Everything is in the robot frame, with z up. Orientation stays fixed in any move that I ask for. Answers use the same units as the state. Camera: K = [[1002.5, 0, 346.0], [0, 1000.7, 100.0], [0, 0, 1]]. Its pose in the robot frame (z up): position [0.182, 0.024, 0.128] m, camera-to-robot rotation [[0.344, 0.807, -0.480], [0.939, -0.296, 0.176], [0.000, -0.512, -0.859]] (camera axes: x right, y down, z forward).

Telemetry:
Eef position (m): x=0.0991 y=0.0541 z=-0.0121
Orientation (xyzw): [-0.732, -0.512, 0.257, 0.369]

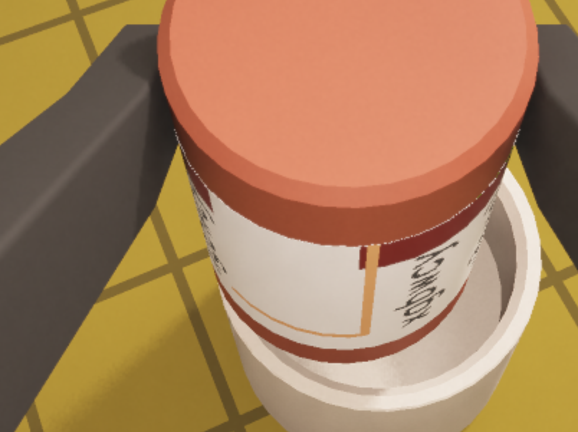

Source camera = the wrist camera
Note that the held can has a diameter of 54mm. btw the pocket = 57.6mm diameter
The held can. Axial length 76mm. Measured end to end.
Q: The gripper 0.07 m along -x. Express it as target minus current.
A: x=-0.0700 y=0.0000 z=0.0000
